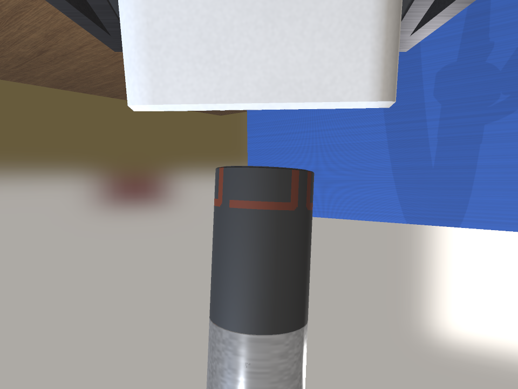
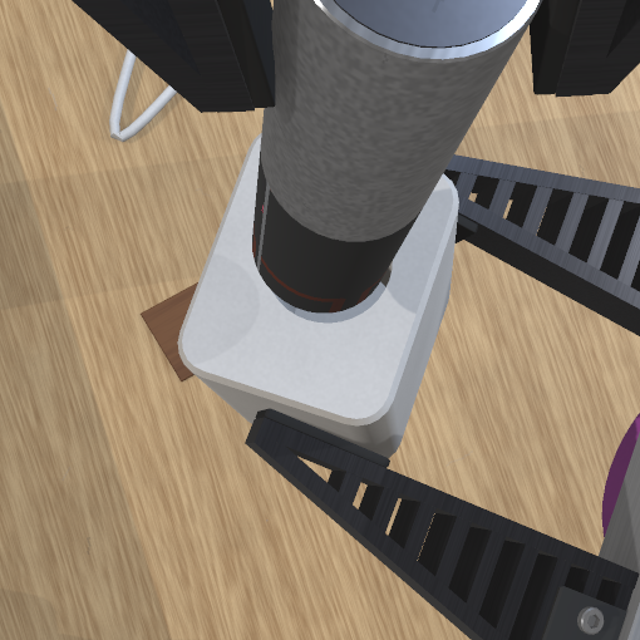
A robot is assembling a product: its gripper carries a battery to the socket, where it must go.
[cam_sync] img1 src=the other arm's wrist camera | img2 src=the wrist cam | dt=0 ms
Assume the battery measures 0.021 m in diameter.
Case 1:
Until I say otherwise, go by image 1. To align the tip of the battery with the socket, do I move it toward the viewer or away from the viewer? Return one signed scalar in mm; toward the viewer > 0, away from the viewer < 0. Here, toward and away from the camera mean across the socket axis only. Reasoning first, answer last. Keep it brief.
Image 1: leading end at (264, 169), socket at (253, 109)
Image 2: leading end at (320, 247), socket at (328, 260)
Let g be the gap along the axis, d the offset away from image 1's camera, and s the offset to the right in image 1
s ≈ 2.3 mm
In image 1 it looks 12.5 mm out along the axis: 1.0 g = 12.5
In image 2 it looks -0.6 mm across the axis (right is positive): -0.8 d - 0.6 s = -0.6
Solving: g = 12.5 mm, d = -1.0 mm
Answer: -1.0

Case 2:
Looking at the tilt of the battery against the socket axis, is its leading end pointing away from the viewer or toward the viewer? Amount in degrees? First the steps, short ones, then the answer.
Leading end at (264, 169)
30 mm back along its center line: (258, 309)
If it were straight, that would be at (266, 297)
The difference has a component of 14.8 px toward the viewer
At about 2.27 px/mm, that's 14.8 / 2.27 = 6.5 mm
Its rear end leans asin(6.5 / 30) = 13° that way, so its leading end points away from the viewer
Answer: away, 13°

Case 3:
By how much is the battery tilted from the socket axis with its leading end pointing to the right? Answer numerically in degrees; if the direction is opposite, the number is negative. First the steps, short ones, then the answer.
Leading end at (264, 169)
30 mm back along its center line: (258, 309)
If it were straight, that would be at (266, 297)
The difference has a component of 7.7 px to the left
At about 4.48 px/mm, that's 7.7 / 4.48 = 1.7 mm
Its rear end leans asin(1.7 / 30) = 3° that way, so its leading end points to the right
Answer: 3

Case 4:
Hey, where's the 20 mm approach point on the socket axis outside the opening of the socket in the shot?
(254, 202)

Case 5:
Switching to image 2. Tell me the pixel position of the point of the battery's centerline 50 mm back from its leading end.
(376, 72)

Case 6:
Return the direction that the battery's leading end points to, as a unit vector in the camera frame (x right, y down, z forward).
[-0.20, 0.11, 0.97]

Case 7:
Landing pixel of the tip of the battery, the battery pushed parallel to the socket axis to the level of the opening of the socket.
(329, 275)

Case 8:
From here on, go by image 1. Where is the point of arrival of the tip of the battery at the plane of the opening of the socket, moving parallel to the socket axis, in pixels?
(264, 109)
